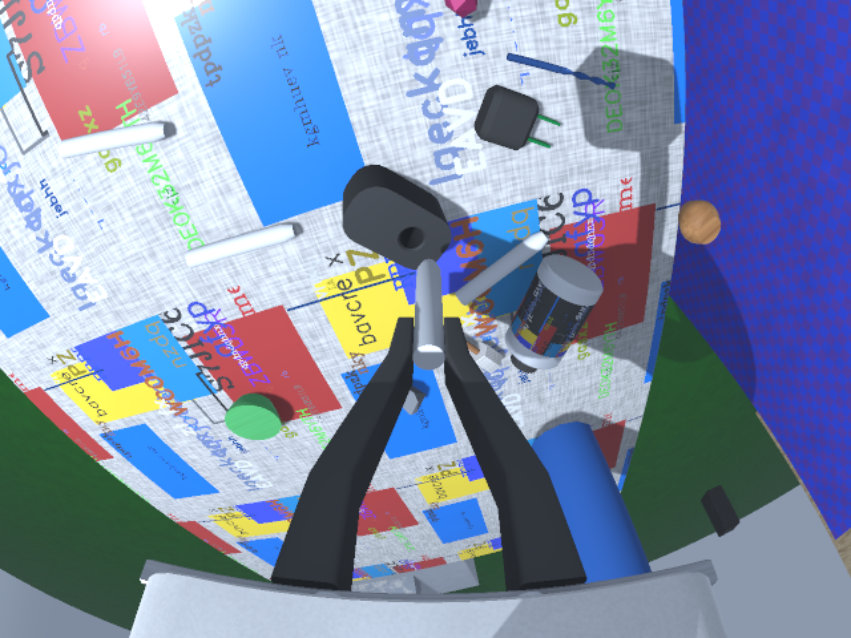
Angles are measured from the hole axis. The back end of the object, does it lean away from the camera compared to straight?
No
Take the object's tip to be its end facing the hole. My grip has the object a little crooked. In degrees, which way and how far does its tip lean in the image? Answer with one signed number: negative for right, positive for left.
-7°
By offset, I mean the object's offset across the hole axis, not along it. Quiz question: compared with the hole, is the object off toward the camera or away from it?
Away from it
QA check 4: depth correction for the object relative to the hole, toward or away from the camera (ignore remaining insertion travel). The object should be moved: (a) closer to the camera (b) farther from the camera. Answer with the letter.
a
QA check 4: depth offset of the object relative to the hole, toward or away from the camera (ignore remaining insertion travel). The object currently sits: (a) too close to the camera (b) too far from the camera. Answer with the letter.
b
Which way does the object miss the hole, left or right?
right
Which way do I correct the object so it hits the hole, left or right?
left
